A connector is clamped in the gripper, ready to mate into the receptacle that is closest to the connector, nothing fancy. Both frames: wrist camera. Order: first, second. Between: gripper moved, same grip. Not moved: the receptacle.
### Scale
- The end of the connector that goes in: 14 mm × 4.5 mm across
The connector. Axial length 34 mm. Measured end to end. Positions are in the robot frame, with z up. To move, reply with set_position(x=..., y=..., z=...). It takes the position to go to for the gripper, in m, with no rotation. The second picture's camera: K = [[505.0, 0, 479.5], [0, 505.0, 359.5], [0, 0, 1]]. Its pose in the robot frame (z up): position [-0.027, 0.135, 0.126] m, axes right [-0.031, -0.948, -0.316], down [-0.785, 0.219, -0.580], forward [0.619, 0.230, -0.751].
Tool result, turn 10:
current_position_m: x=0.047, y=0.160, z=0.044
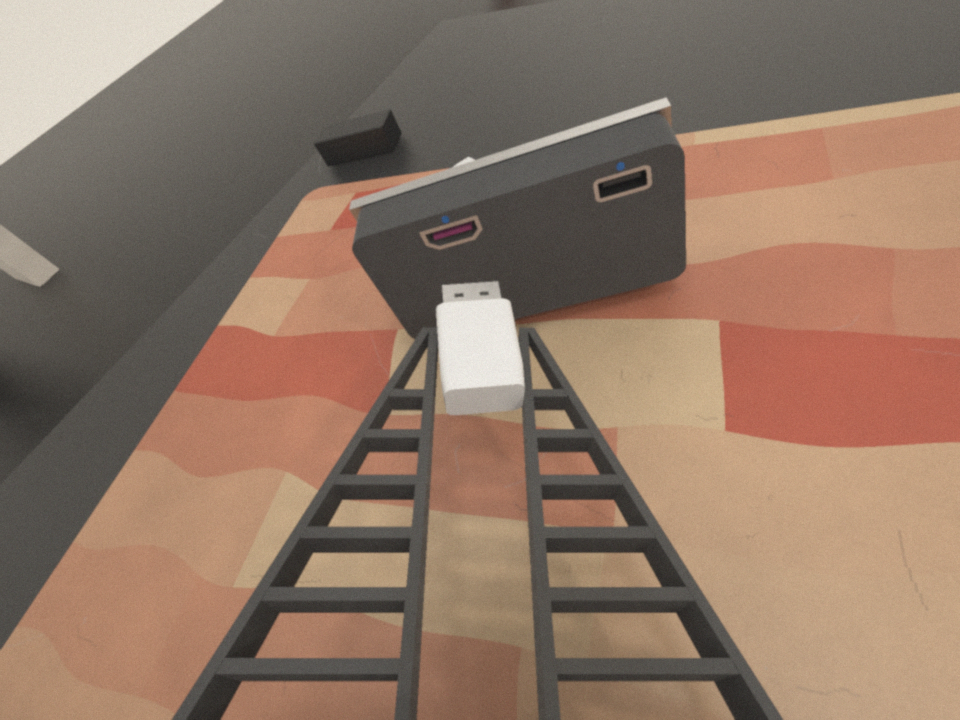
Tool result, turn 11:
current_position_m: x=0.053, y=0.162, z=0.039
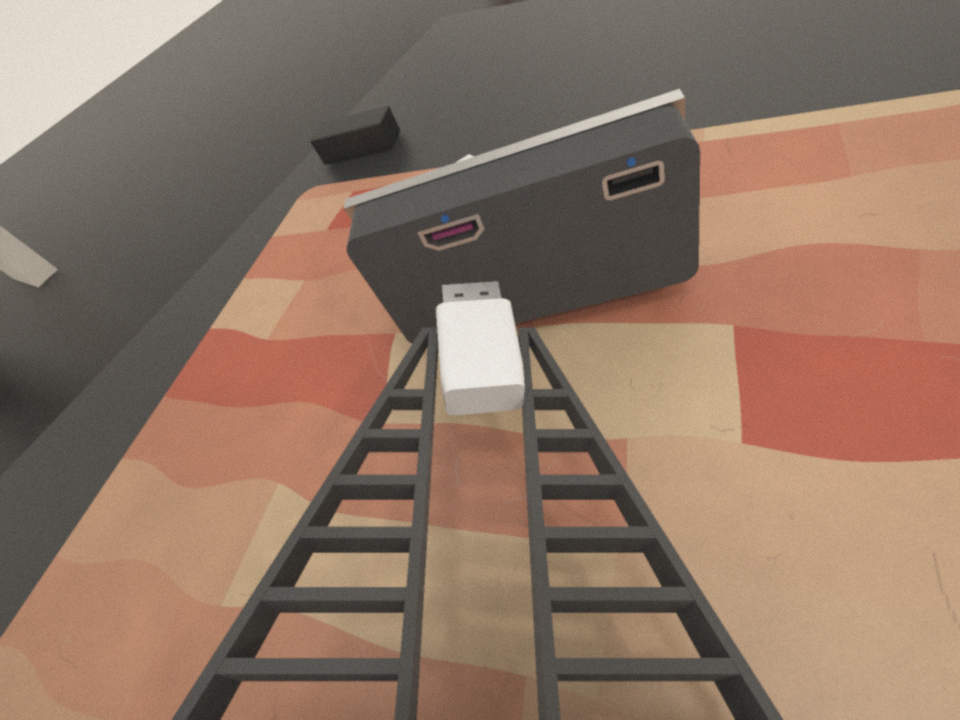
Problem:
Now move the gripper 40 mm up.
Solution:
set_position(x=0.053, y=0.162, z=0.079)
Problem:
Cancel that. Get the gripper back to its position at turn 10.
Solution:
set_position(x=0.047, y=0.160, z=0.044)
